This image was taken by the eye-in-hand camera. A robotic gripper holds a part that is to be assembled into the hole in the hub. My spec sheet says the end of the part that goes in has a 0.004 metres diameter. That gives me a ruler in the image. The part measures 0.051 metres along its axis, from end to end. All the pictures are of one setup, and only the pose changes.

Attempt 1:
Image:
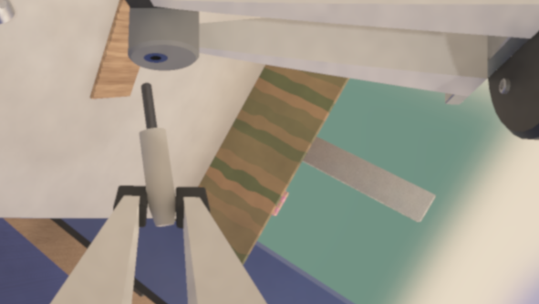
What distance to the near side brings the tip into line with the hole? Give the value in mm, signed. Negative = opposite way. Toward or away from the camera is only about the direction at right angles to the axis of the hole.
-2
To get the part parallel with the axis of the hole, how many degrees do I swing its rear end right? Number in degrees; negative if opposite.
-9
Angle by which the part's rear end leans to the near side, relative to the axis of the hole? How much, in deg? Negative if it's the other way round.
0
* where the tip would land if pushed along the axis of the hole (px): (146, 55)

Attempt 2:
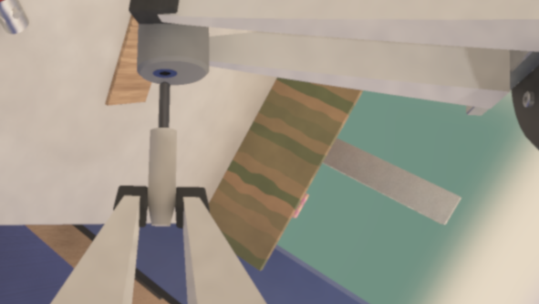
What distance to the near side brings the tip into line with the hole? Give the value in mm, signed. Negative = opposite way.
-1
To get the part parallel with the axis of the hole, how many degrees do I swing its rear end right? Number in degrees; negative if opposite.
1
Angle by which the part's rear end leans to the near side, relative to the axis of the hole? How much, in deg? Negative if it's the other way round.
0
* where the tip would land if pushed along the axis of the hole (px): (165, 72)

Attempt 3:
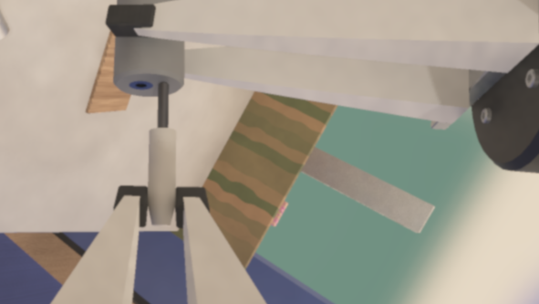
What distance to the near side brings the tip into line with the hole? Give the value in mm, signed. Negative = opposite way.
-6
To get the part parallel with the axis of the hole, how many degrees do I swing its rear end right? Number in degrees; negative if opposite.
0
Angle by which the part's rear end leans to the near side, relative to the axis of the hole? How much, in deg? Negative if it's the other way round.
-1
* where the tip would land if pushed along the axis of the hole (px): (163, 80)

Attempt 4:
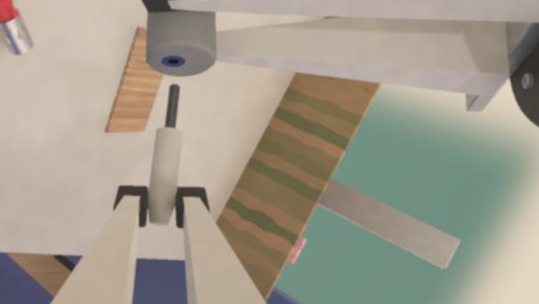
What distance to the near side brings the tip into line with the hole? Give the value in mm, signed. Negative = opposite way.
-1
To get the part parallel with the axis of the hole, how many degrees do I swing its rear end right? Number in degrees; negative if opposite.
6
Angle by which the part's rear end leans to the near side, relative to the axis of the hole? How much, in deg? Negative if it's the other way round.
-2
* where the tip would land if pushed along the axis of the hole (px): (175, 60)

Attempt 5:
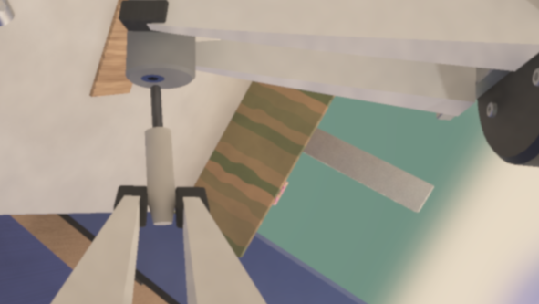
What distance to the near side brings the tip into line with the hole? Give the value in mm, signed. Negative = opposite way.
-4
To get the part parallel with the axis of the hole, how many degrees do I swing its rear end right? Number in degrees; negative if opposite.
-4
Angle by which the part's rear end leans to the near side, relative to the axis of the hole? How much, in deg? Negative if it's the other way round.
8
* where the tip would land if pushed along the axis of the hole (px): (155, 75)

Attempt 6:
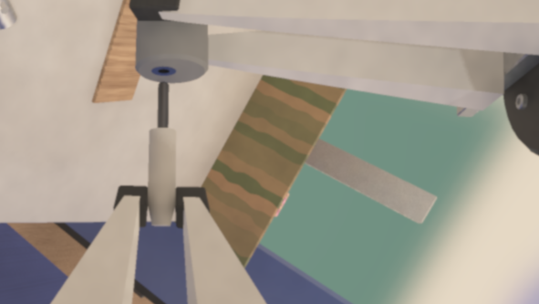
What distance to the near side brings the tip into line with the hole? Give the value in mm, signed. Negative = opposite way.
0
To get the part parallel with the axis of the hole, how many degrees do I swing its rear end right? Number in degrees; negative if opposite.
0
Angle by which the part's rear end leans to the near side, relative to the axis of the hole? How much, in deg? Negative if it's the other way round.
0
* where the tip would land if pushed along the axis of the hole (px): (163, 71)

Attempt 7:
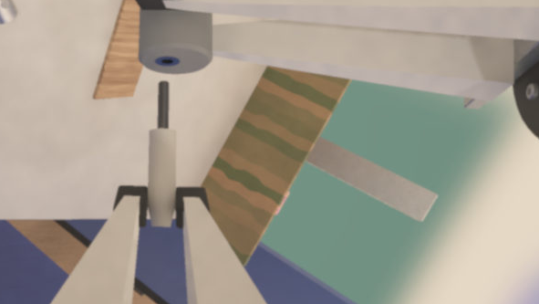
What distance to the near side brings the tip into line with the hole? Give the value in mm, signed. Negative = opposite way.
1
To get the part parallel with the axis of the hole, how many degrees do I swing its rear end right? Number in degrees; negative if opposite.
0
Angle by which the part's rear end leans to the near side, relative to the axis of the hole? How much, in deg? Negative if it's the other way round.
-3
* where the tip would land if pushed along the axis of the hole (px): (164, 62)

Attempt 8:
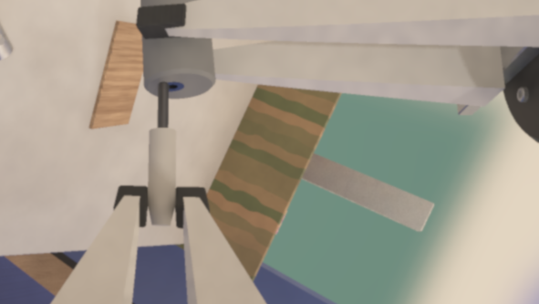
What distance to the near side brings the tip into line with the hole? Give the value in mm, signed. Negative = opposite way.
-5
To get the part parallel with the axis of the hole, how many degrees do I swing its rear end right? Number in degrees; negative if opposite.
4
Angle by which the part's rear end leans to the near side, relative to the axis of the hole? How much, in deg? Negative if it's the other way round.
-3
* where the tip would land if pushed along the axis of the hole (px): (163, 82)
